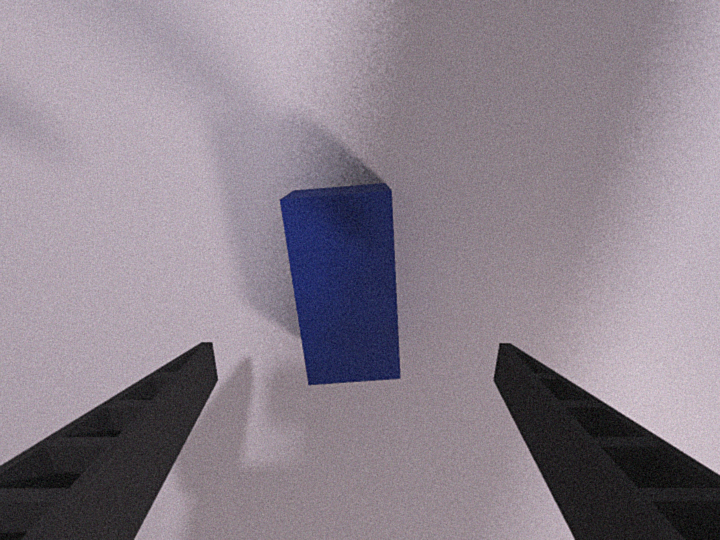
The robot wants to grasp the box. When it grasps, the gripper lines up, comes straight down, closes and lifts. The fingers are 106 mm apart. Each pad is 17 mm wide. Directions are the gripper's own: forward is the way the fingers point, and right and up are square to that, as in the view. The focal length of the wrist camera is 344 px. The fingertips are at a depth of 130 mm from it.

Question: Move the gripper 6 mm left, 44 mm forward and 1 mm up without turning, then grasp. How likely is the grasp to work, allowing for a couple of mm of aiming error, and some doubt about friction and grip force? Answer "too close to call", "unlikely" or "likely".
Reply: too close to call

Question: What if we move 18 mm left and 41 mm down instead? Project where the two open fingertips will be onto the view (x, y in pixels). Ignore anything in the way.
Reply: (184, 445) and (438, 445)

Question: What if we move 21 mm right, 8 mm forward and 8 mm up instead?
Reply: (274, 331) and (544, 332)

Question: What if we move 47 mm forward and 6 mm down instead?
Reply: (252, 317) and (459, 318)
